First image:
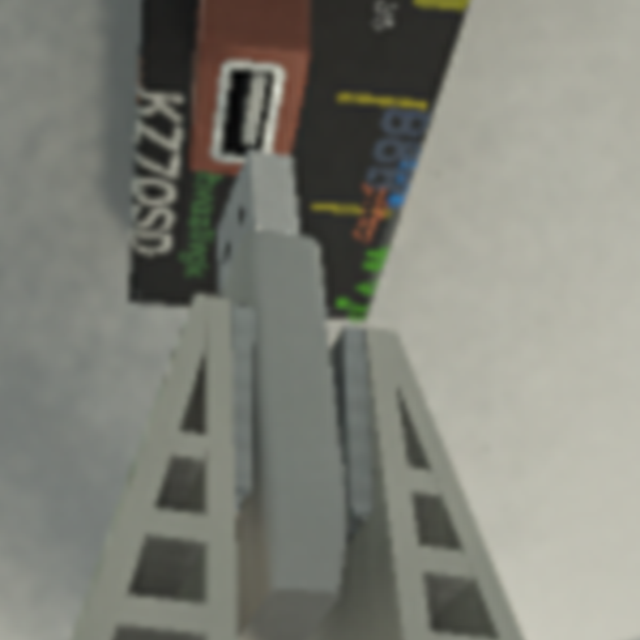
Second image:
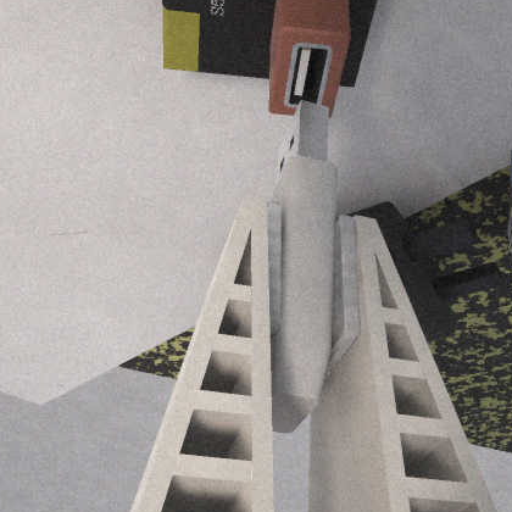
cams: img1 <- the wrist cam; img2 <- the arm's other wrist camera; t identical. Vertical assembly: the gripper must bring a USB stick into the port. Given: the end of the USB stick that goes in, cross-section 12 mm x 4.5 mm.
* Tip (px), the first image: [253, 195]
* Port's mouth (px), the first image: [246, 114]
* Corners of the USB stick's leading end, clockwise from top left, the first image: [248, 147], [292, 155], [258, 239], [216, 232]
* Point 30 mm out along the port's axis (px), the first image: [243, 344]
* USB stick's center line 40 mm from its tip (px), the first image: [277, 547]
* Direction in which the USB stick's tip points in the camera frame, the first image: [-0.06, -0.84, 0.54]
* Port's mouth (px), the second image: [307, 77]
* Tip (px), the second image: [303, 128]
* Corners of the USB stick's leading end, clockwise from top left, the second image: [300, 98], [329, 105], [305, 156], [278, 149]
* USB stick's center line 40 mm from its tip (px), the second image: [287, 364]
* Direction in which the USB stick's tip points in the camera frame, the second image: [0.06, -0.86, 0.51]
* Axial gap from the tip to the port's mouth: 11.3 mm
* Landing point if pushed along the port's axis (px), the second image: [302, 76]
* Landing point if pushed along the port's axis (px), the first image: [254, 115]
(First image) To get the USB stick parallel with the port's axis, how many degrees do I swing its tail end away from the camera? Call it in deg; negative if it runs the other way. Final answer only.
1
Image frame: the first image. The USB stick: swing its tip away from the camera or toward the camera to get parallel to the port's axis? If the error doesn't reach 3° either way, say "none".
none
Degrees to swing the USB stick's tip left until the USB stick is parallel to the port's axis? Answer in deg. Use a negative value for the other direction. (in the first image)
-3
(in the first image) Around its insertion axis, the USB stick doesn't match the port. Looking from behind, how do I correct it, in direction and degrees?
Counter-clockwise by 9°
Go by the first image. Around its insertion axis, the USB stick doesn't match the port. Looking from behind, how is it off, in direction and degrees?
Clockwise by 9°
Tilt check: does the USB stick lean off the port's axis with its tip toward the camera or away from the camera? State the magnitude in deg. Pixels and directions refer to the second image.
Toward, 1°
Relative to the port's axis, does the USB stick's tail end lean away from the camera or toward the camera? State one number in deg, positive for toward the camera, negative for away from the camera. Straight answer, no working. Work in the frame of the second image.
-1
